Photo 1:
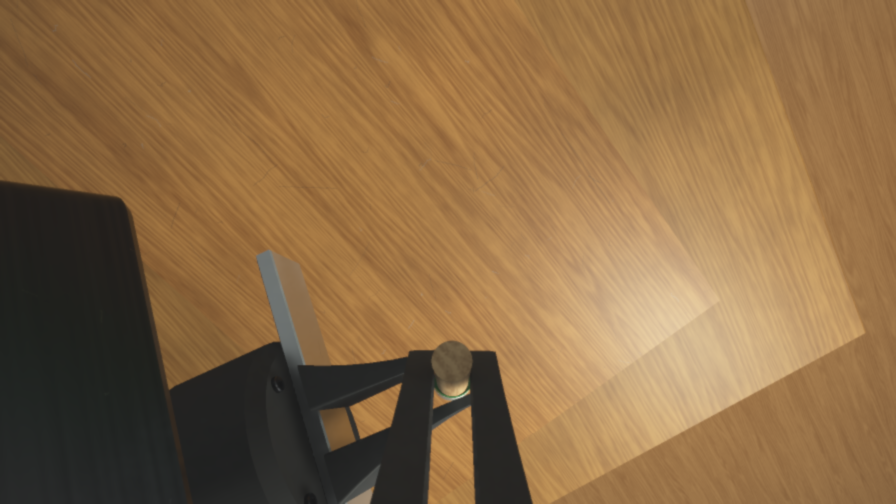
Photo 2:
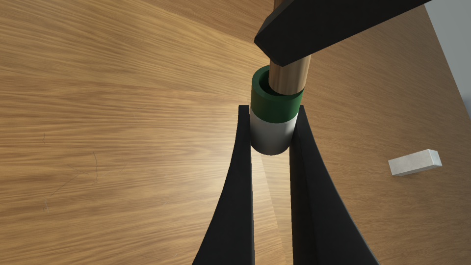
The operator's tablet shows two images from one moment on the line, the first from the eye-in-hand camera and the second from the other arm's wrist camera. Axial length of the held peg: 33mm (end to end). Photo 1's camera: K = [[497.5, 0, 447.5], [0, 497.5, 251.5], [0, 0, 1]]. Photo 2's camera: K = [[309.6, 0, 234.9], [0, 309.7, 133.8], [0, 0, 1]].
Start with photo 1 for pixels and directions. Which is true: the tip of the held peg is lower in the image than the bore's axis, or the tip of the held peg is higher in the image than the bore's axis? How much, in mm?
Lower, 2.1 mm
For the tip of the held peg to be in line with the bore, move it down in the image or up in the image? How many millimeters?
Up, 2.1 mm
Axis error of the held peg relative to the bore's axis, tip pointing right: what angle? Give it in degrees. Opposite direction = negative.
+1
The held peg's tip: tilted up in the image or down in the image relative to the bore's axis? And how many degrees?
Down, 2 degrees
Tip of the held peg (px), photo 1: (452, 379)
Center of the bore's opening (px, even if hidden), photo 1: (452, 372)
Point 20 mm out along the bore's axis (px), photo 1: (454, 363)
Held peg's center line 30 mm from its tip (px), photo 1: (452, 362)
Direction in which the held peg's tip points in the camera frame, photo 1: [0.01, 0.36, 0.93]
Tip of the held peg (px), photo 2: (286, 81)
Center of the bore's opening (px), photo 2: (278, 81)
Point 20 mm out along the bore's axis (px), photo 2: (289, 5)
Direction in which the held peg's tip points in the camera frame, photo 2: [0.04, 0.59, 0.81]
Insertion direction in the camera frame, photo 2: [0.00, 0.59, 0.81]
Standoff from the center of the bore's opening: 1.0 mm
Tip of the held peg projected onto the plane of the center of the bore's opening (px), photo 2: (286, 84)
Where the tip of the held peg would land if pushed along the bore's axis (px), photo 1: (452, 380)
